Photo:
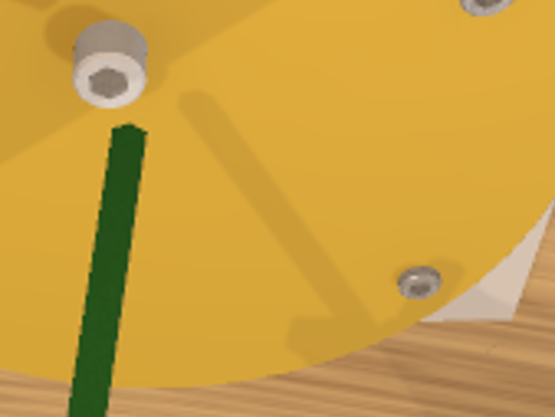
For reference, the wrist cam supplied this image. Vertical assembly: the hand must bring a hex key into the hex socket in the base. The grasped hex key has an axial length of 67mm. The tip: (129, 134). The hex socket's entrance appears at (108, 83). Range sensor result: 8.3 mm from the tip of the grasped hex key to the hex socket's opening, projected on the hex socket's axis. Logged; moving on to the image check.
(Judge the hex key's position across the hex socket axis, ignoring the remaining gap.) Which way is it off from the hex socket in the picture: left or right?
Right

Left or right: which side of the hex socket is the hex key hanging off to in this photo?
right

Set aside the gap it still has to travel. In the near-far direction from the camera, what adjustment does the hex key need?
Move it farther from the camera.

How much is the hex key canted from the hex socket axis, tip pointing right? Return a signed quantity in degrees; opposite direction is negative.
4

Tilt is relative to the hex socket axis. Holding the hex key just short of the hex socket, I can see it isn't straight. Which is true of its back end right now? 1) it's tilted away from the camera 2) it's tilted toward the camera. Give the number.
1

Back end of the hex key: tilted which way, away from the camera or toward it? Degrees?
Away from the camera, 5°

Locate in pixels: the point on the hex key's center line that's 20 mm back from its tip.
(104, 302)

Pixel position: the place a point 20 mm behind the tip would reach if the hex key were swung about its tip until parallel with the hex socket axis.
(120, 294)

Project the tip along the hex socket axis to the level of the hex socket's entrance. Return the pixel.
(132, 75)

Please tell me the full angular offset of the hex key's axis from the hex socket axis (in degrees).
7
